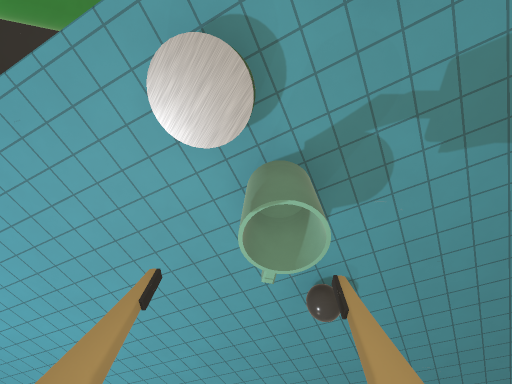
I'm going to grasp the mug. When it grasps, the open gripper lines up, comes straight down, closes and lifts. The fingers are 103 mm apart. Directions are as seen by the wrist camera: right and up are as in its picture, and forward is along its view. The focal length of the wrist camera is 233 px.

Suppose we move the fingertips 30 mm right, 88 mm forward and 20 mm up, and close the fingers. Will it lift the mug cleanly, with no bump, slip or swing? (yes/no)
yes
